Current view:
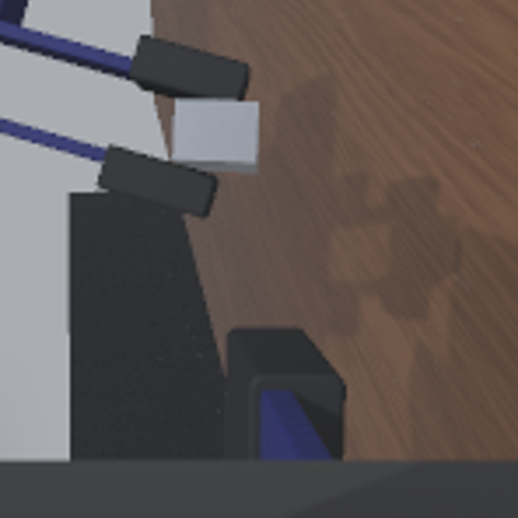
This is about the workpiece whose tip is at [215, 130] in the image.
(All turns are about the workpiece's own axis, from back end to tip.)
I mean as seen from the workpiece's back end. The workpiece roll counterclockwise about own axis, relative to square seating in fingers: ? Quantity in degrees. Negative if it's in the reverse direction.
-14
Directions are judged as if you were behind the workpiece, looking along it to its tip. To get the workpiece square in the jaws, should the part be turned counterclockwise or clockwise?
counterclockwise
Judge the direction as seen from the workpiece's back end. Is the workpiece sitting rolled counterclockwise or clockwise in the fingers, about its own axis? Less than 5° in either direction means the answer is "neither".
clockwise
